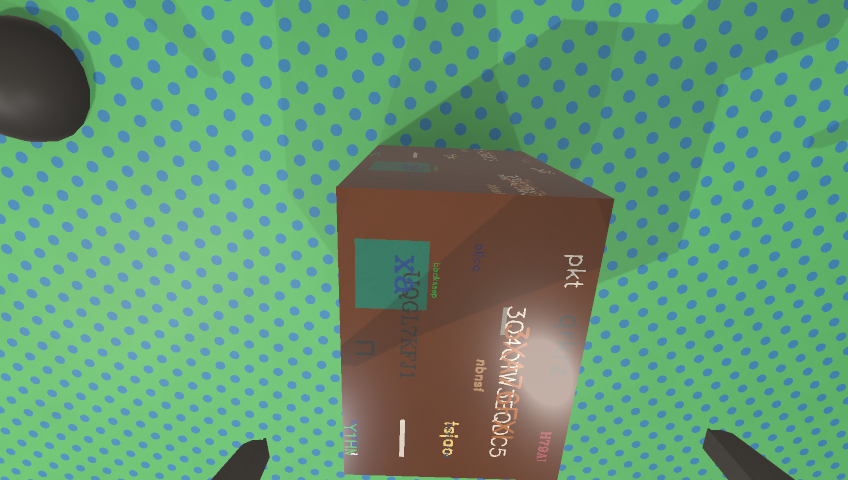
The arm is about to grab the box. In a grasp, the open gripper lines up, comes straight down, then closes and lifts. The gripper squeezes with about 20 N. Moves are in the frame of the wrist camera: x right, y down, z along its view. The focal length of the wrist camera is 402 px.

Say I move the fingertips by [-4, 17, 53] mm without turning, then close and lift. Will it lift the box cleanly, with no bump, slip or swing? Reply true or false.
true

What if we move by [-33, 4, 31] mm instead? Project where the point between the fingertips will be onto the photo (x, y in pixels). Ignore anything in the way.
[369, 407]

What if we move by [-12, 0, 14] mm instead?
[435, 417]
